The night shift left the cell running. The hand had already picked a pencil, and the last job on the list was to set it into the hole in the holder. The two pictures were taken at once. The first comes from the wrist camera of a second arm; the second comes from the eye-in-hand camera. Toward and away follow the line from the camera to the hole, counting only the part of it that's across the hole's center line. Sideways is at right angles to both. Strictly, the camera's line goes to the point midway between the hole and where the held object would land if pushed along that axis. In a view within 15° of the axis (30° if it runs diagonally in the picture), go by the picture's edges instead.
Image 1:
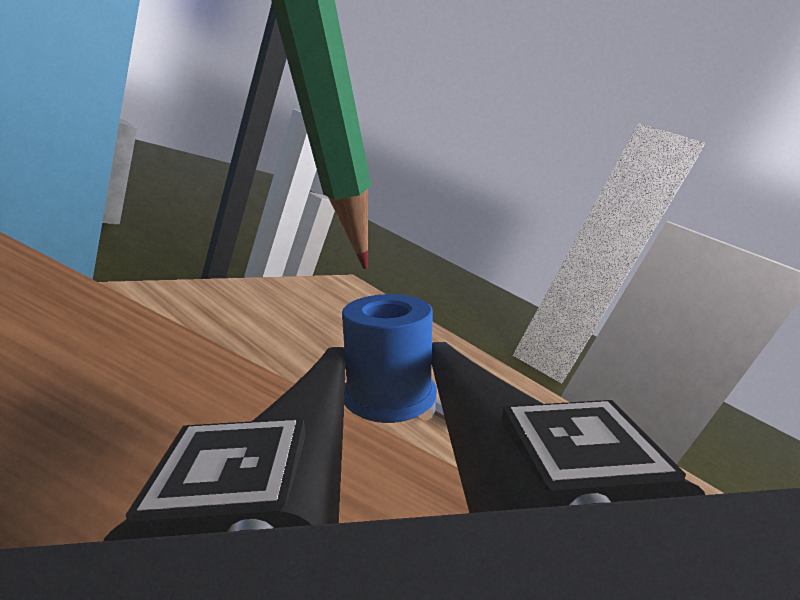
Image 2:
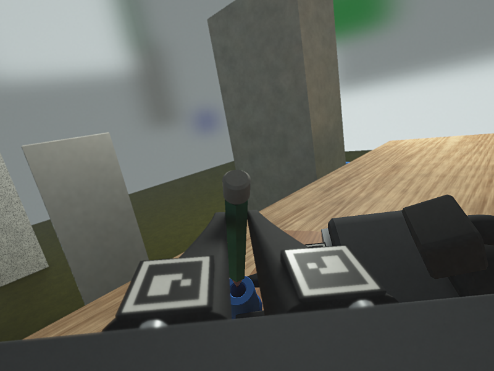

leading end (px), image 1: [365, 267]
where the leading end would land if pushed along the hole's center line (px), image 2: [241, 296]
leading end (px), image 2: [237, 286]
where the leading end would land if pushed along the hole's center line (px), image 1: [367, 313]
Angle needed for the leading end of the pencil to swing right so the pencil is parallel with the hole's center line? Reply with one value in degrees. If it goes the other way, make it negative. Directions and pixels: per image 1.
-9
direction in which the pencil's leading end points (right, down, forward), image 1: [0.16, 0.80, 0.58]
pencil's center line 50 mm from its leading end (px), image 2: [237, 247]
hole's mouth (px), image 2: [237, 289]
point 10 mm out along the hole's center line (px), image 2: [234, 281]
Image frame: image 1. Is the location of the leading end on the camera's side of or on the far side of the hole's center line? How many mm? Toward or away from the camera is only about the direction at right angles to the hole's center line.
camera's side, 2.8 mm
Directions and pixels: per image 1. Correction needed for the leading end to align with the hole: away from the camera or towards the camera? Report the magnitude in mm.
away, 2.8 mm
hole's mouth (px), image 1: [387, 308]
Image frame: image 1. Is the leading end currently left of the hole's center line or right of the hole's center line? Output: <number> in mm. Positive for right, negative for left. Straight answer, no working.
-5.0
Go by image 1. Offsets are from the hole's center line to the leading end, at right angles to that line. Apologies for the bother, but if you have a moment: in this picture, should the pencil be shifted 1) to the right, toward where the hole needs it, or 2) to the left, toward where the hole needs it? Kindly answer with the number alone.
1
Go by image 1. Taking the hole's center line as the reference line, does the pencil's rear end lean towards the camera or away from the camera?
towards
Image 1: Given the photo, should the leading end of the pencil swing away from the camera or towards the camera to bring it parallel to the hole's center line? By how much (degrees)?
towards, 14°
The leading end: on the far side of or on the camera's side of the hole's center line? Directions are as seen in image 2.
camera's side
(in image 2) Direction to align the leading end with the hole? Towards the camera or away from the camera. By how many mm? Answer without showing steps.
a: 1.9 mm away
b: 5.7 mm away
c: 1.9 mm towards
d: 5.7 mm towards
b
